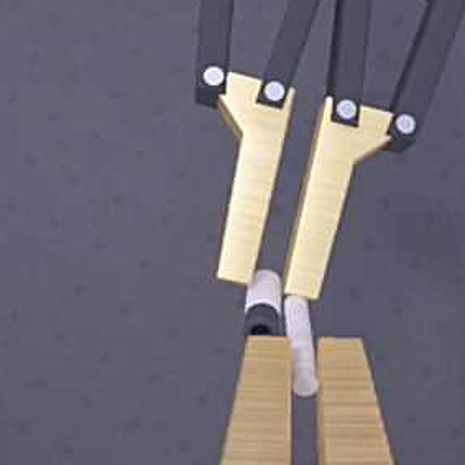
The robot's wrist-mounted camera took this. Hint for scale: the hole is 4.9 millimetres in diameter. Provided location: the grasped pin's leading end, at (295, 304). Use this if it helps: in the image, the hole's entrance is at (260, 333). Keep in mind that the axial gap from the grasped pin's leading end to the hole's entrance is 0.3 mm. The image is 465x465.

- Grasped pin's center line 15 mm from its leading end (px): (300, 343)
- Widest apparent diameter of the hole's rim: 23 px
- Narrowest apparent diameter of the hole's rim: 19 px
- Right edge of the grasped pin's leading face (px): (306, 304)
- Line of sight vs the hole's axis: 33 degrees
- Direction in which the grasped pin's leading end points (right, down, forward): [-0.05, -0.26, 0.96]
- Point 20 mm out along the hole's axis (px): (256, 388)
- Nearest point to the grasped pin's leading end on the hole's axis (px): (260, 334)
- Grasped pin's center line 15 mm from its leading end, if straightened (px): (295, 342)
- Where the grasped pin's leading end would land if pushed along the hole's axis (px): (295, 303)
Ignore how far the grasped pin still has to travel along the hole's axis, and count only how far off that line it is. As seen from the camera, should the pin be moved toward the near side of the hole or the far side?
far
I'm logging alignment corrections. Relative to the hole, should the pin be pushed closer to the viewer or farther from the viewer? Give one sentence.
It should be pushed farther from the viewer.
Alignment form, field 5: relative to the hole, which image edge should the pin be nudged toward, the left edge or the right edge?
Left edge
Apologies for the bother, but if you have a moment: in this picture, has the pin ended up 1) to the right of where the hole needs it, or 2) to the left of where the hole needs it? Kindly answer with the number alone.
1
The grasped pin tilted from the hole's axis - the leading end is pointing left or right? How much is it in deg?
3 degrees left
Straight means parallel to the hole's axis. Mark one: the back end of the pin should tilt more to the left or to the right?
left
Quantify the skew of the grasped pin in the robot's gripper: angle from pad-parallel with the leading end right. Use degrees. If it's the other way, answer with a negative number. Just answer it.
-3
